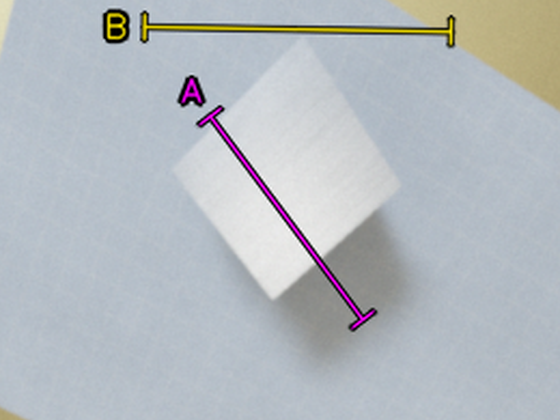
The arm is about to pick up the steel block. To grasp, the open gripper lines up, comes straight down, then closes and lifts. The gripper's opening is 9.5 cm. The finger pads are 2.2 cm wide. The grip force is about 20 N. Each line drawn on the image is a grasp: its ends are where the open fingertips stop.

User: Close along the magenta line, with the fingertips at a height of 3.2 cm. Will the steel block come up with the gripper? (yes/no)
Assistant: yes
